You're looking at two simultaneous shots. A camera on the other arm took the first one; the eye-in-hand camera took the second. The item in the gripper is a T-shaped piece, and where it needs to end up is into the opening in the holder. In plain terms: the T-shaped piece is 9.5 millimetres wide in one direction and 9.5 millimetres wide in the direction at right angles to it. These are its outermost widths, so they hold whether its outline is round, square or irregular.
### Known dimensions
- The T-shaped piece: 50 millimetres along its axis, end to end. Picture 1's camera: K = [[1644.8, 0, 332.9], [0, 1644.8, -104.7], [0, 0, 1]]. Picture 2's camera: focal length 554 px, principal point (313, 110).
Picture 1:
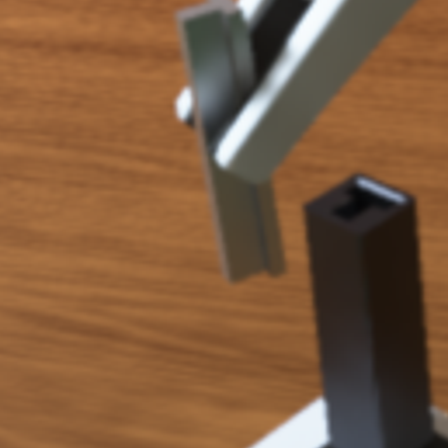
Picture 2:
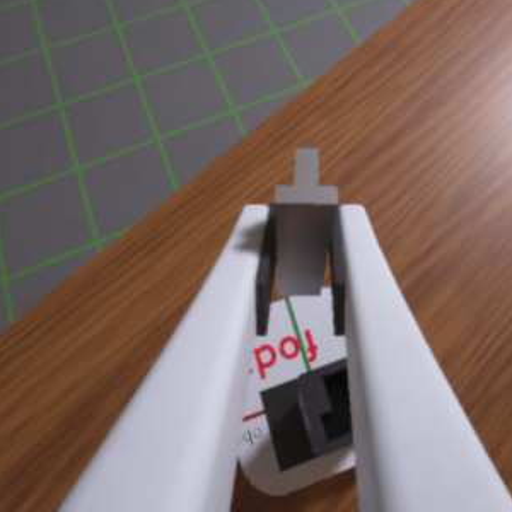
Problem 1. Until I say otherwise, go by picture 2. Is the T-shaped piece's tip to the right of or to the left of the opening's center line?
Left
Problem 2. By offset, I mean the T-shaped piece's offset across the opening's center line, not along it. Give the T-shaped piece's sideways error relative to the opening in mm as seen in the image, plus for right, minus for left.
-9 mm
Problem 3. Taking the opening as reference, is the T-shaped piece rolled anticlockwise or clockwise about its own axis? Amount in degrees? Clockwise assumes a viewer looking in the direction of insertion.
Clockwise, 19°
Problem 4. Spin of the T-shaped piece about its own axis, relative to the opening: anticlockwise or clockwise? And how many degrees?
Clockwise, 19°
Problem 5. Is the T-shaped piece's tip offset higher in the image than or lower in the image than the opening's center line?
Higher
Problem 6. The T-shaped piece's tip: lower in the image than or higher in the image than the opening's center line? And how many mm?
Higher, 26 mm
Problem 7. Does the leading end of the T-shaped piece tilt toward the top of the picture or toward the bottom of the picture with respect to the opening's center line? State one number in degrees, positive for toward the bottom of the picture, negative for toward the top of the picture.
+2
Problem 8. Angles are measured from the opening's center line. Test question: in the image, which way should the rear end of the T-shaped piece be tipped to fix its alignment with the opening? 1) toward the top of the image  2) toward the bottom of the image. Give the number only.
2
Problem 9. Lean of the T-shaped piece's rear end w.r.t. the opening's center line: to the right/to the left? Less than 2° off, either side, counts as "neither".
neither
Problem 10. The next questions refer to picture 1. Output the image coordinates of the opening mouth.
(359, 202)
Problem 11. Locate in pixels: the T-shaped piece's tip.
(251, 269)
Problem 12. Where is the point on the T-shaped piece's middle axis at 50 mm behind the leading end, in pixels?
(205, 8)
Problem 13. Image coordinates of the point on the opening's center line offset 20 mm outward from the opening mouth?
(350, 106)
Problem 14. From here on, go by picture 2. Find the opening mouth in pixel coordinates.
(343, 401)
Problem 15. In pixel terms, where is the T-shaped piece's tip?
(299, 275)
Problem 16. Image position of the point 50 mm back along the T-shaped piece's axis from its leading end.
(306, 175)
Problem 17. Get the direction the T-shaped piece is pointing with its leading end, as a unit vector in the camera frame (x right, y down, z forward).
[-0.04, 0.56, 0.83]
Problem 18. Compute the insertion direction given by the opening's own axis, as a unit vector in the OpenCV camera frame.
[-0.02, 0.52, 0.85]
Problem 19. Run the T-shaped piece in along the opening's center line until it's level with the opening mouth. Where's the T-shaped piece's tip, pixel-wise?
(299, 275)
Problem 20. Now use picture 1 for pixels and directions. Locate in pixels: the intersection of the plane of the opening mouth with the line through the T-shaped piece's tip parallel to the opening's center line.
(251, 271)
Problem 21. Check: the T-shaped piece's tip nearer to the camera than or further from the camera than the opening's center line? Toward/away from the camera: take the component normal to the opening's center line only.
Nearer
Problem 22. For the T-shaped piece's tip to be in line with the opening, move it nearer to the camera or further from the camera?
Further
